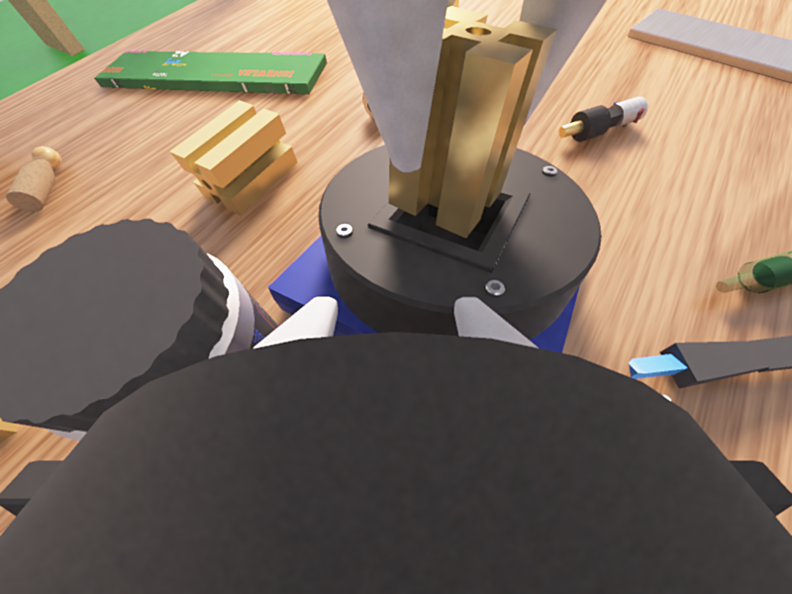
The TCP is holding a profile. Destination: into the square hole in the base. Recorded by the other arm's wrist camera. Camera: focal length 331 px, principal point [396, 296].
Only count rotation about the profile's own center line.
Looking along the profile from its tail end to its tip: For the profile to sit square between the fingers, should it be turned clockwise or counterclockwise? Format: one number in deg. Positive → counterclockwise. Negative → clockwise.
-22
